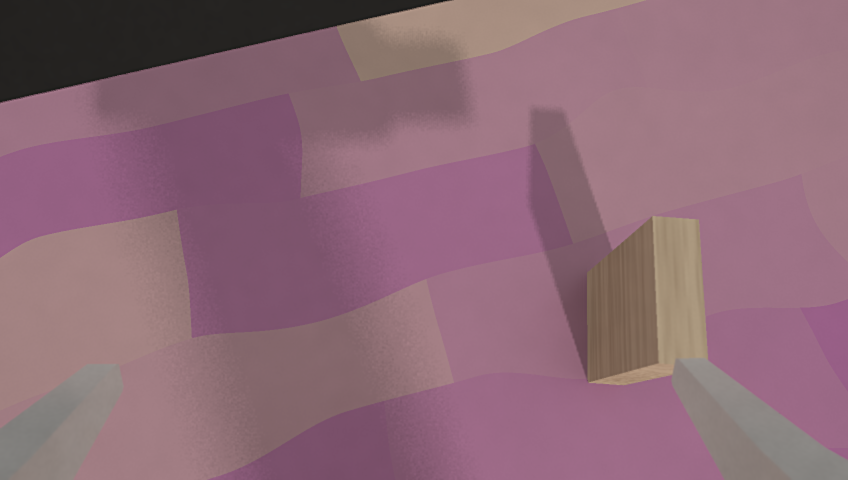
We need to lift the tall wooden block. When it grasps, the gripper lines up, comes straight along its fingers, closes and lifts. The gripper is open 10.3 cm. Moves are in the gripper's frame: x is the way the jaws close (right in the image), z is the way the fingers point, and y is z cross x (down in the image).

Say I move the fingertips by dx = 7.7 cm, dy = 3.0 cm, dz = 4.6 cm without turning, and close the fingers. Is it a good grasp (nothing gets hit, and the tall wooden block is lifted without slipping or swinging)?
Yes.
